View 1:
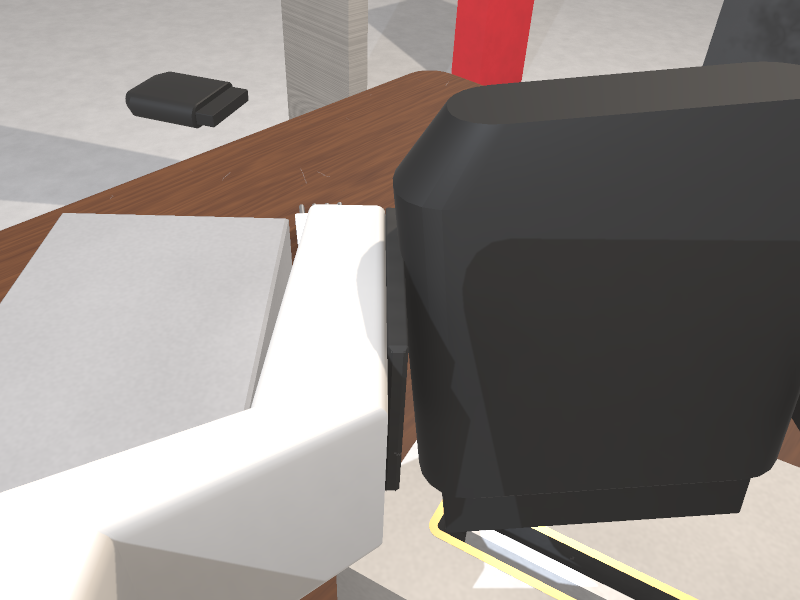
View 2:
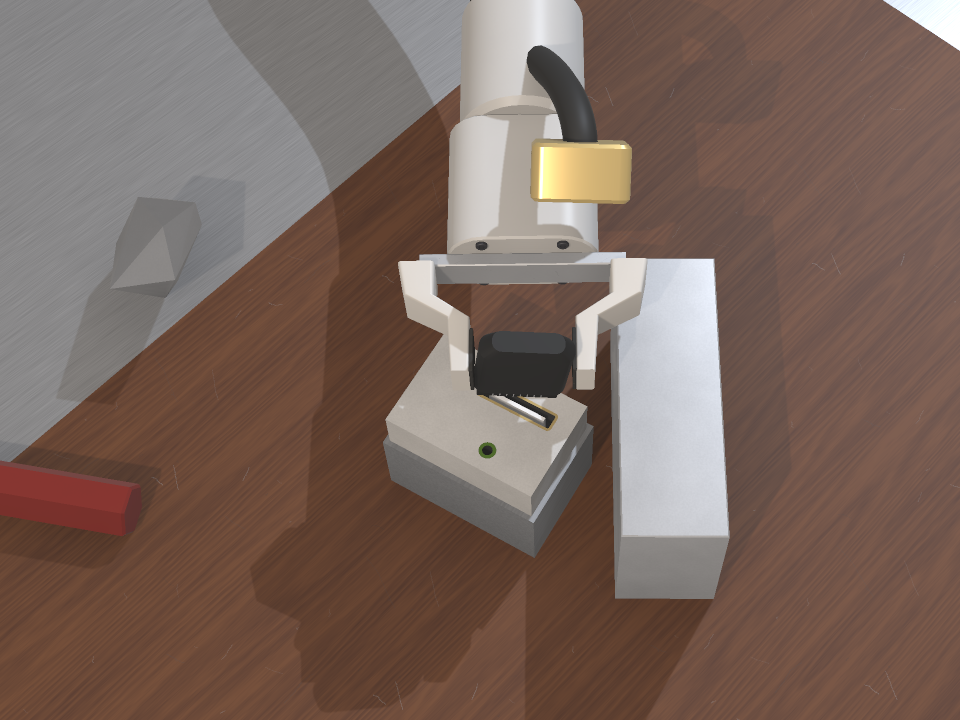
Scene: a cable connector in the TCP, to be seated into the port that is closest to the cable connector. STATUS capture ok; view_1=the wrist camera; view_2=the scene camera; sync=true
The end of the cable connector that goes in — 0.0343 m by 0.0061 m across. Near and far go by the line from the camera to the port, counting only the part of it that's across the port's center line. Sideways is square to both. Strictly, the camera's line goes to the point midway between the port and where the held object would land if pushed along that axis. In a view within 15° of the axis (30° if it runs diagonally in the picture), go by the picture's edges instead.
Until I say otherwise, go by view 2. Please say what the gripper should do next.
Swing the cable connector's top 7° left and 5° away from the camera, pivoting on its lower end. Twist it 30° clockwise, as seen from its top. Then guide it straight in.

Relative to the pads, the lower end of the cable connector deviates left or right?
left

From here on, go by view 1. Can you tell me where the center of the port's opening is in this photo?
x=563, y=567

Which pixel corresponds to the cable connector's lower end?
x=585, y=502

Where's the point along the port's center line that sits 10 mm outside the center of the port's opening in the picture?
x=579, y=526

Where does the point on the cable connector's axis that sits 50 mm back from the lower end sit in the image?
x=634, y=94

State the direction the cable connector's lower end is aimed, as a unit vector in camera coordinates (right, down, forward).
[0.08, 0.82, 0.57]

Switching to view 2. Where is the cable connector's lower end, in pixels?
x=516, y=390

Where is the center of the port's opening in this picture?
x=517, y=404

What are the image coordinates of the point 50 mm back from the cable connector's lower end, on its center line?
x=528, y=342

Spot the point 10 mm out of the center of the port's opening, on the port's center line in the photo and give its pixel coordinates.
x=516, y=394

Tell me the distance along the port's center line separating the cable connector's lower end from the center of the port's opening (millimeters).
14.7 mm

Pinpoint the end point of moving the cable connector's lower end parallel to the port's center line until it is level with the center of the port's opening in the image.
x=517, y=405

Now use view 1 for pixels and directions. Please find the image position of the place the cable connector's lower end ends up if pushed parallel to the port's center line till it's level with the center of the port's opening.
x=562, y=565

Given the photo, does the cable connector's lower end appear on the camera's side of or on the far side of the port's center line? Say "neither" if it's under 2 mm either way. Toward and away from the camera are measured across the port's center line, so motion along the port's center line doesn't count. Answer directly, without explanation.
neither
